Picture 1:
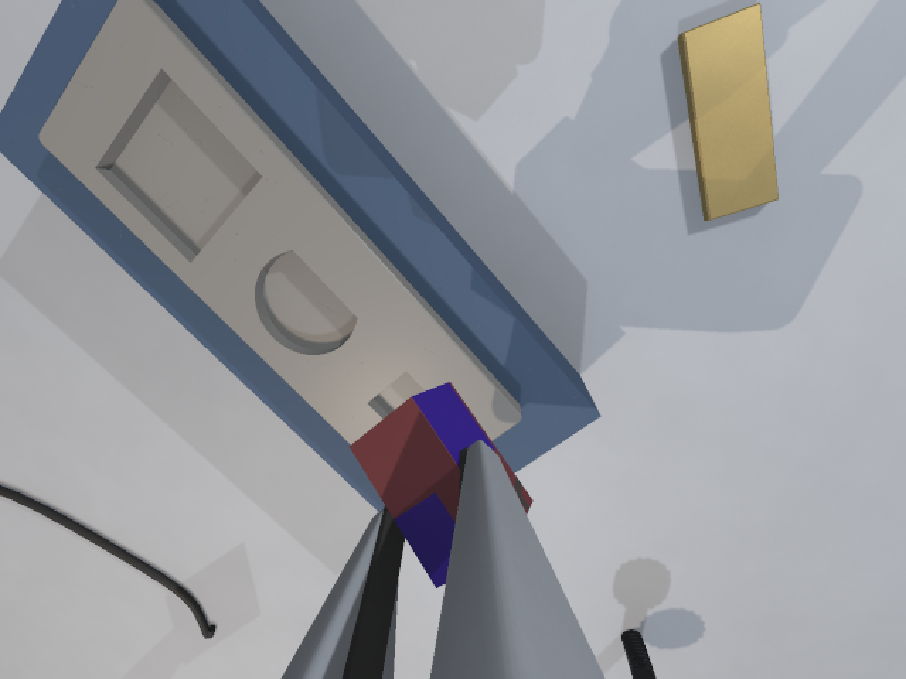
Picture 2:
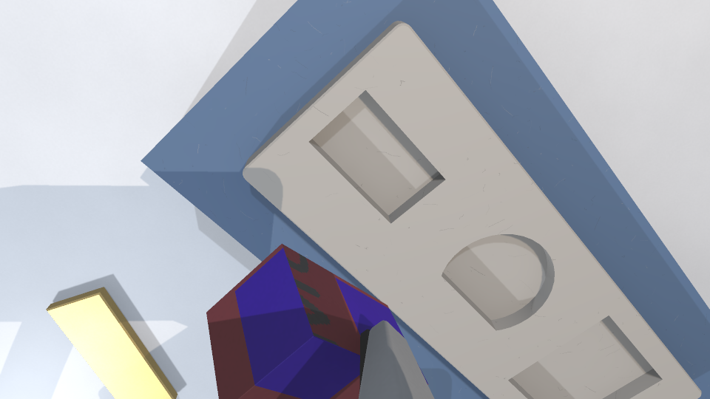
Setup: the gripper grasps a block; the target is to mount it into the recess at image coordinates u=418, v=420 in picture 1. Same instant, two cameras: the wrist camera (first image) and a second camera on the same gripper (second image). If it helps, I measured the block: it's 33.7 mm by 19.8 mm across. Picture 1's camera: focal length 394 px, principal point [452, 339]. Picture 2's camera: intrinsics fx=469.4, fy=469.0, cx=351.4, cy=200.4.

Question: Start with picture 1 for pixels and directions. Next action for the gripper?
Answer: Tilt the block's tail end 20° right and 9° farther from the camera, pivoting on its leading end. Shift the block 15.1 mm left and 19.2 mm farther from the camera. Then guide it straight in.
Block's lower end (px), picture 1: [460, 459]
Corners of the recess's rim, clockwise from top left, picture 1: [367, 403], [406, 370], [469, 437], [429, 466]
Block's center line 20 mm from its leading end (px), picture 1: [424, 492]
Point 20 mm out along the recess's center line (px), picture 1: [406, 451]
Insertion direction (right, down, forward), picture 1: [0.11, -0.30, 0.95]
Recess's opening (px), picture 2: [379, 161]
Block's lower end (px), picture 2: [305, 307]
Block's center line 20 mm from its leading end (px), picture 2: [336, 396]
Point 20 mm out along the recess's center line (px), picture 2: [388, 190]
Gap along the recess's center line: 44.0 mm
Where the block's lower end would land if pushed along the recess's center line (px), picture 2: [310, 211]
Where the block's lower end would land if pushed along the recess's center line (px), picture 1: [471, 386]
